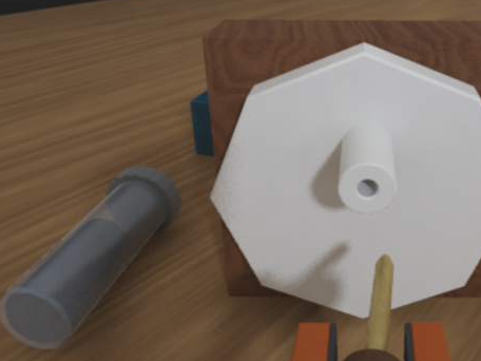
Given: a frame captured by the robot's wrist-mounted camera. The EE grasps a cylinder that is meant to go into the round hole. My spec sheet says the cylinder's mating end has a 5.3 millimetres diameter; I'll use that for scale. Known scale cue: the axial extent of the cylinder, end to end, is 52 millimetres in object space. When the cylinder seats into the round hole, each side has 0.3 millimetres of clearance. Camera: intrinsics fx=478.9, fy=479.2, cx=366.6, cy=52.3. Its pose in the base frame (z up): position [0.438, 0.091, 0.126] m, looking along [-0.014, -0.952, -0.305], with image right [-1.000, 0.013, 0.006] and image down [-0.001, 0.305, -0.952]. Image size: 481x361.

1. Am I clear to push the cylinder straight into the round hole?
Not yet. Swing the cylinder's rear end 5.5° right and 6.6° away from the camera, pivoting on its leading end. Shift the cylinder 5 mm left and 21 mm toward the camera. Then push it straight in.
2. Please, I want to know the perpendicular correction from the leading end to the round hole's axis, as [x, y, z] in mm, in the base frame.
[5.3, -0.1, 20.4]
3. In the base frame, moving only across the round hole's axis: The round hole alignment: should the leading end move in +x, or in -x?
+x
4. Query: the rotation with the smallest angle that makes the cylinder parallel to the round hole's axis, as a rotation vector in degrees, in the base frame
[-6, 0, 6]
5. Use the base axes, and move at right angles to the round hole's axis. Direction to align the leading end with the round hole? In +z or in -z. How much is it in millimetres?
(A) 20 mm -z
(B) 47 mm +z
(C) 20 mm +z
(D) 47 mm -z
C
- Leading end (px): (385, 259)
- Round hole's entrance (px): (367, 189)
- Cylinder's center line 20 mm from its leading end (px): (380, 309)
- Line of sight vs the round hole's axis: 33.7°
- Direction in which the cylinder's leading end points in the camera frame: [0.10, -0.20, 0.98]
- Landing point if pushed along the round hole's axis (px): (384, 248)
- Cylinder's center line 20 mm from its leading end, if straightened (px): (388, 316)
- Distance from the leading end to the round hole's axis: 21 mm
